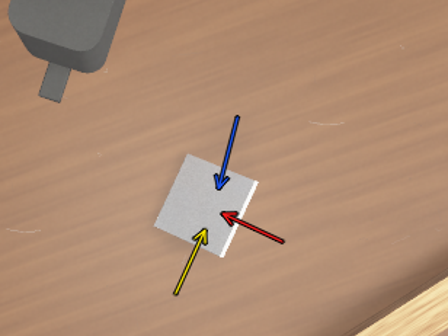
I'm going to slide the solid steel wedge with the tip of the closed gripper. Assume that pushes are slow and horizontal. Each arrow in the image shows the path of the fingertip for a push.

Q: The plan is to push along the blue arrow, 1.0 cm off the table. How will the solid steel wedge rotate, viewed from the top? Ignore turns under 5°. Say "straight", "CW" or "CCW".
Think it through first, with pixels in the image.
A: The push goes from (237, 117) to (218, 188).
In the image, it goes mostly down.
The center of mass is at (213, 208).
The push's line passes through the center of mass.
Pushing down, through the center of mass, slides it with almost no turn.
Answer: straight
